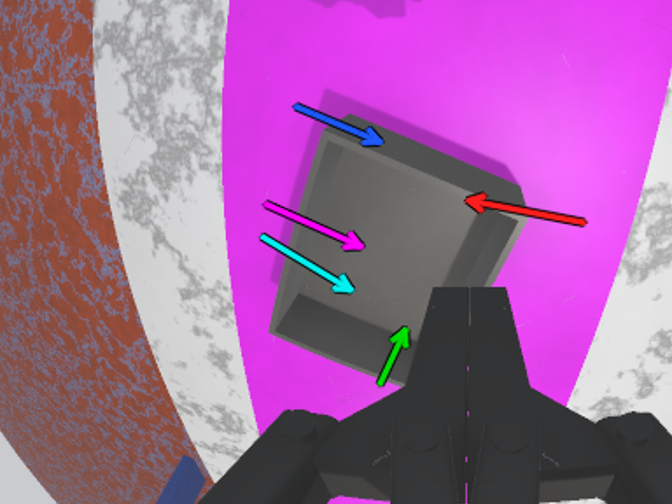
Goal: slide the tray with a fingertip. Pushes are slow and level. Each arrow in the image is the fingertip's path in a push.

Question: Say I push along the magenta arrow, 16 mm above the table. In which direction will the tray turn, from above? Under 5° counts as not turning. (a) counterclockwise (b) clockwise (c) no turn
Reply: c
